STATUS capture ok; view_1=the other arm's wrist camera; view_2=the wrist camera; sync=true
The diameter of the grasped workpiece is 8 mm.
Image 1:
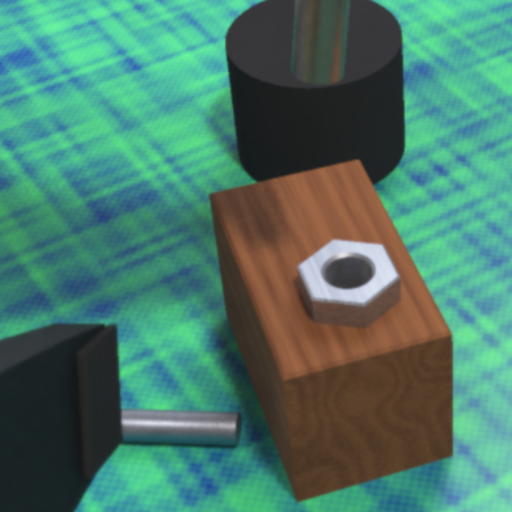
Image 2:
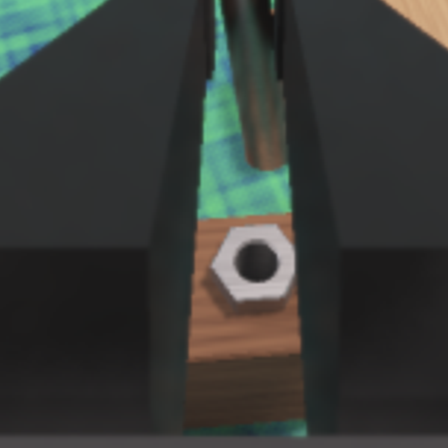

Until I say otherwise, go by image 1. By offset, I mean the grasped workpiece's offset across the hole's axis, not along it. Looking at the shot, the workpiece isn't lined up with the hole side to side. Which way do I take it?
Right
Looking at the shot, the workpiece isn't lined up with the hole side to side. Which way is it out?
Left
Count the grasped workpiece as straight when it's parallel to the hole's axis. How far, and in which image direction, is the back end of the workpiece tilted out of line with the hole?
7° to the right
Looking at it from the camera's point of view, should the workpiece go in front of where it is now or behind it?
behind
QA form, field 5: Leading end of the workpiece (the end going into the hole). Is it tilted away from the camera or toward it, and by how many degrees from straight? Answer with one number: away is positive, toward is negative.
-8°
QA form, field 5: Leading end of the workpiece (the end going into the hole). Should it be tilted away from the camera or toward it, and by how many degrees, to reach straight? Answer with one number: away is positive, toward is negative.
8°
